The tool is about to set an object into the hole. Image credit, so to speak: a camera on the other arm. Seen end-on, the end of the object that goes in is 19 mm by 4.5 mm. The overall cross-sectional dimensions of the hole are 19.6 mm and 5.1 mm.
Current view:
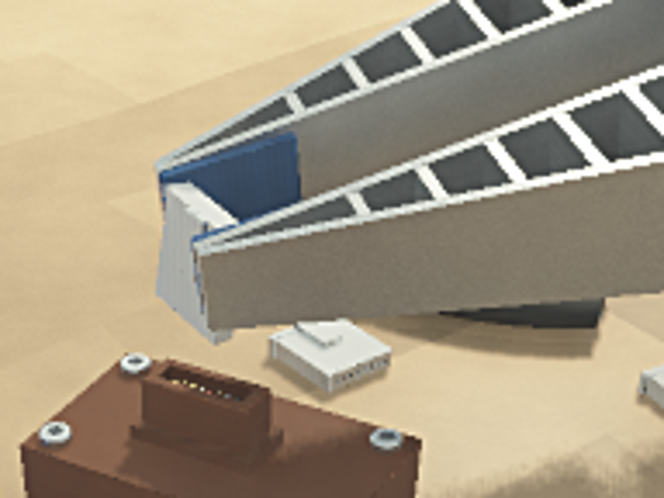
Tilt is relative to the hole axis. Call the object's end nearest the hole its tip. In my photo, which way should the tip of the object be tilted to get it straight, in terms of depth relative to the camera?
Toward the camera
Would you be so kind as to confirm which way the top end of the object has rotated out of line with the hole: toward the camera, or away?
Toward
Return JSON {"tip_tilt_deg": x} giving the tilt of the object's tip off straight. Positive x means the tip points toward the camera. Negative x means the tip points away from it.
{"tip_tilt_deg": -5.0}
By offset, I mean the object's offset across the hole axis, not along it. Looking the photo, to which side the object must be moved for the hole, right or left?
Right
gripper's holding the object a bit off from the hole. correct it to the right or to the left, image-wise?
to the right
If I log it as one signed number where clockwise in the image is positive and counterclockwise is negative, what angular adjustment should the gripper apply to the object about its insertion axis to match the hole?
-21.3°
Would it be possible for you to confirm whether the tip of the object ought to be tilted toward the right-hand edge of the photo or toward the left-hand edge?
It ought to be tilted toward the right-hand edge.
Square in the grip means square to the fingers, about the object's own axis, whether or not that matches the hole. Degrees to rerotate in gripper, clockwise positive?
+21.3°
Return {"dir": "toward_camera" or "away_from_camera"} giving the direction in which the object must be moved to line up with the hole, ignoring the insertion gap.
{"dir": "toward_camera"}
